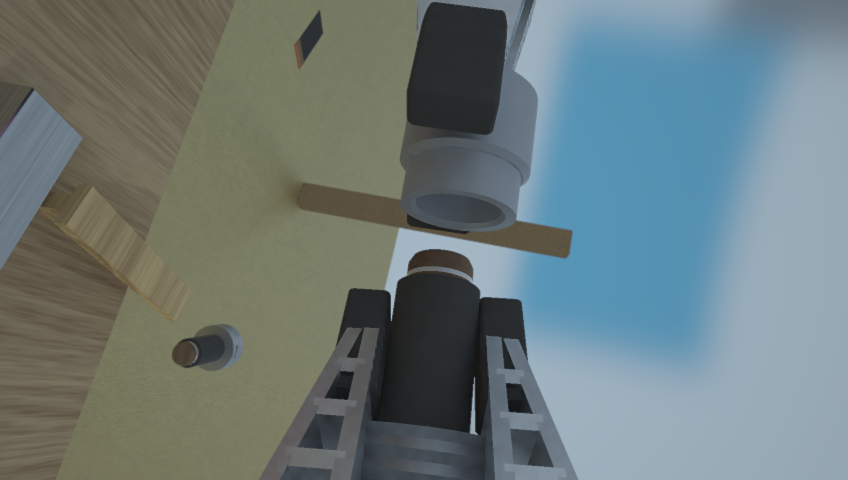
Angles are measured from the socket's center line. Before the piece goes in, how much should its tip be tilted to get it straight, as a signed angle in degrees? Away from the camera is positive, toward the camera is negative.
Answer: -9°

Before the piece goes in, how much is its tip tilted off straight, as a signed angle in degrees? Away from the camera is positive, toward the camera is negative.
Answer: +9°

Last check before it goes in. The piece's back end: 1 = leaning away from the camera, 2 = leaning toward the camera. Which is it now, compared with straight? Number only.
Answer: 2

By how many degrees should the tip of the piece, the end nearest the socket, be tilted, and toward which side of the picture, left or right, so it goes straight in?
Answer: 2° to the right

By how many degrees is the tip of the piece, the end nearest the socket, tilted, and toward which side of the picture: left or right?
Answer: 2° to the left

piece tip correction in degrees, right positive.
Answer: 2

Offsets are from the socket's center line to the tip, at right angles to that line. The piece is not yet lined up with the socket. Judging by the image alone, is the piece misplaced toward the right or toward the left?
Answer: Toward the left

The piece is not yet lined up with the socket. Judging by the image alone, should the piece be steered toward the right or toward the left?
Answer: Toward the right

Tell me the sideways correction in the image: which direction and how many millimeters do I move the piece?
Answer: Right, 1.7 mm

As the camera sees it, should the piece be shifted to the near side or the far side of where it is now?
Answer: the near side

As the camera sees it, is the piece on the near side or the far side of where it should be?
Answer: the far side
